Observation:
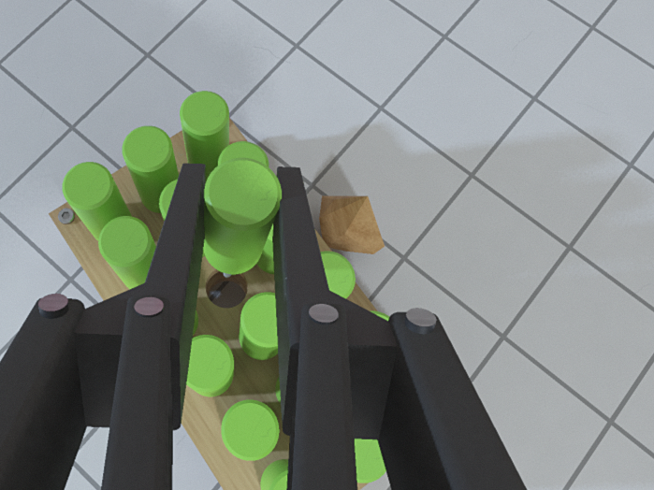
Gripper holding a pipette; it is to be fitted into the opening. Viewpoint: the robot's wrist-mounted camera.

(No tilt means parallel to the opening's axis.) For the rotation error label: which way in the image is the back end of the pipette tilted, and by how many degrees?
Right, 3°
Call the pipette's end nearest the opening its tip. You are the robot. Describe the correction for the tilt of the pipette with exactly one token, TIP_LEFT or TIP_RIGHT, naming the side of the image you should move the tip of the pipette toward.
TIP_RIGHT
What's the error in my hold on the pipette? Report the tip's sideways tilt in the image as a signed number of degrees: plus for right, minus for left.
-3°
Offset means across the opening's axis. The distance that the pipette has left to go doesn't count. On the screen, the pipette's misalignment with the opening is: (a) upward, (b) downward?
(b) downward
